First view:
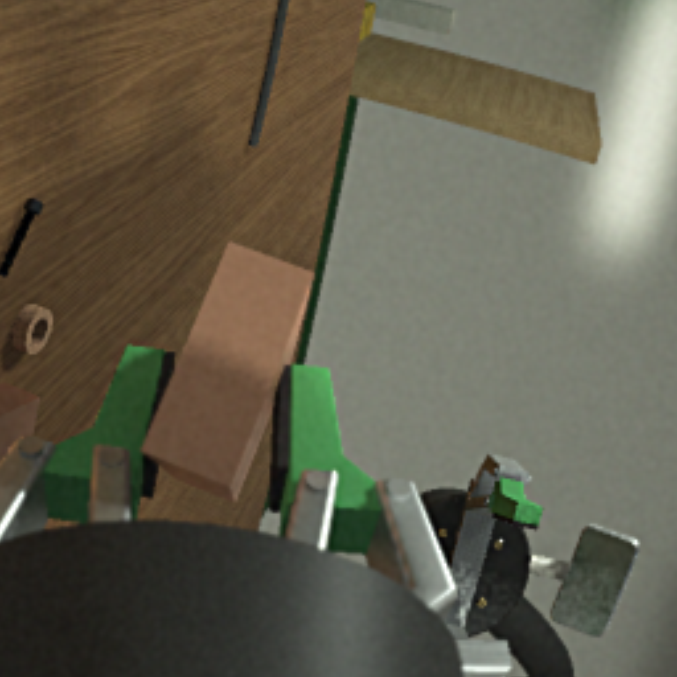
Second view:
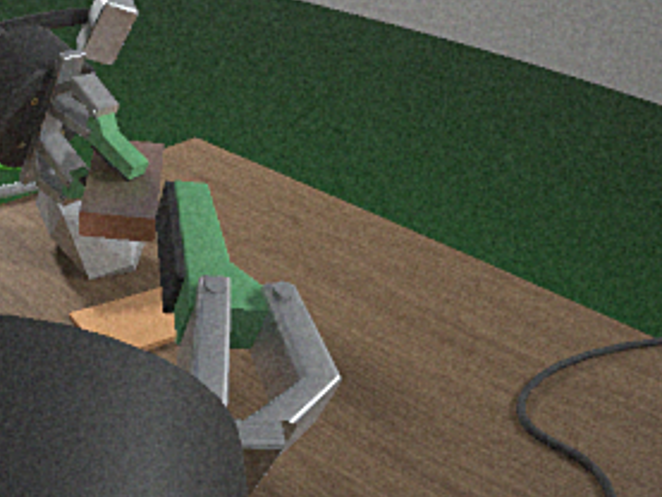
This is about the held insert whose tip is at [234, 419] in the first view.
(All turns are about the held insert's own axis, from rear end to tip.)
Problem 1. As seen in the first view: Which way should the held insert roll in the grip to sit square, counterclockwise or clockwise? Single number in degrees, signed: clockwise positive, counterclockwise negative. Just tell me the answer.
-15
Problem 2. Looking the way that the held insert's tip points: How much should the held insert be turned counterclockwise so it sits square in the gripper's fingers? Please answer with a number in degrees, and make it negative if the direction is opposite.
+15
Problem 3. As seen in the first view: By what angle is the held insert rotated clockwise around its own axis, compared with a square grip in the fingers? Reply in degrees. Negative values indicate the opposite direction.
+15
